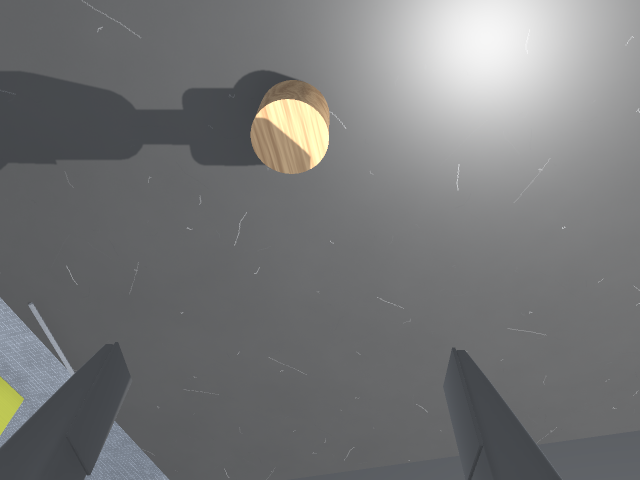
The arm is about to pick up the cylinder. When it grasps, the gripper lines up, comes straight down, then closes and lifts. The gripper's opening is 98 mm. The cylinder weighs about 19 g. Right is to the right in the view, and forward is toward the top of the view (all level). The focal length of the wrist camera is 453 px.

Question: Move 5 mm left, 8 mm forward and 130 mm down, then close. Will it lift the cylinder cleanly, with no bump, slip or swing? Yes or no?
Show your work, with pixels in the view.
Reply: Open fingertips: [206, 159] and [390, 161]
Their height above the table: 8 mm
Way in: clear.
The fingers overlap it by 23 mm from their tips.
They only catch its edge, so the first finger pushes it aside.
Answer: No
